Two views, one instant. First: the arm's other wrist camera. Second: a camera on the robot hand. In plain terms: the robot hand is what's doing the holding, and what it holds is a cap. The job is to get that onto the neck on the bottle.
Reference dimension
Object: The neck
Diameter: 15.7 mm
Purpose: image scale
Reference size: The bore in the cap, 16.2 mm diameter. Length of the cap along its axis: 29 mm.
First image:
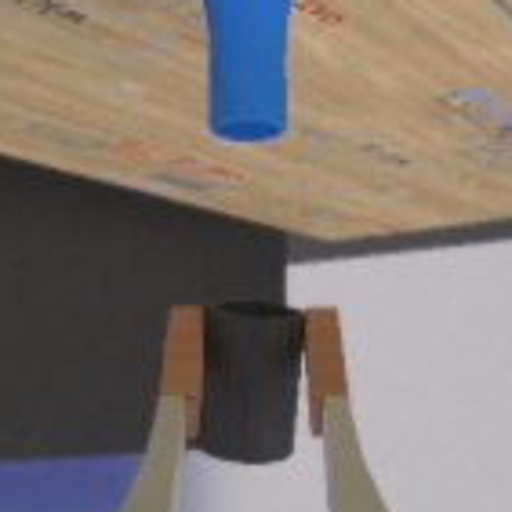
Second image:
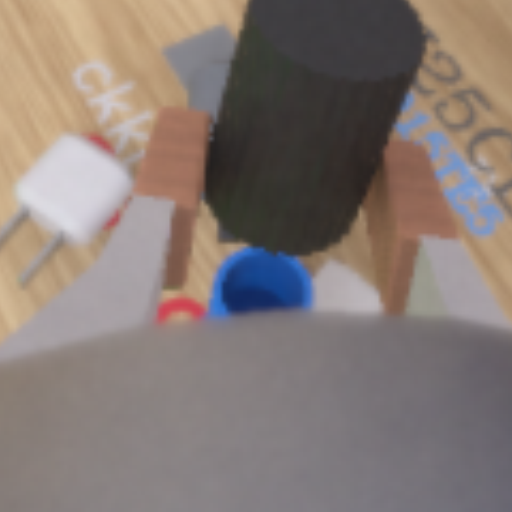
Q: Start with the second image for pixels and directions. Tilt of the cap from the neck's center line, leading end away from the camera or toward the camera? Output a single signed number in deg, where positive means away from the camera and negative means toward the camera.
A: -18

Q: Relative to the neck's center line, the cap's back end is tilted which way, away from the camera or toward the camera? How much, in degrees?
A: away, 18 degrees

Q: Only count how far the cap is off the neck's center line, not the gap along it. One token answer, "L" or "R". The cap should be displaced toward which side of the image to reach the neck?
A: R

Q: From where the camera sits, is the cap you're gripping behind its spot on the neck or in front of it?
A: In front

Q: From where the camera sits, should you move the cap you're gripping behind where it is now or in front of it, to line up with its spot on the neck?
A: Behind

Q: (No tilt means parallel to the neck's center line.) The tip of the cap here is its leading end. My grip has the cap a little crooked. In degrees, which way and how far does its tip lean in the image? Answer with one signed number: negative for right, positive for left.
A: 2°
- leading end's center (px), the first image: [256, 309]
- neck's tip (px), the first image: [247, 131]
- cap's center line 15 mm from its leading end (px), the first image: [250, 382]
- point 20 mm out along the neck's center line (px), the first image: [247, 227]
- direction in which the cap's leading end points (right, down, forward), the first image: [0.08, -0.98, -0.18]
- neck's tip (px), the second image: [263, 292]
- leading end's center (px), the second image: [279, 192]
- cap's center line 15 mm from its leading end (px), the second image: [308, 106]
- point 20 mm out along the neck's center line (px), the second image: [278, 241]
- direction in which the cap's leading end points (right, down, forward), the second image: [-0.24, 0.75, 0.62]
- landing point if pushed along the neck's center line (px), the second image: [251, 295]
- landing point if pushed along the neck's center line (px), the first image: [256, 129]
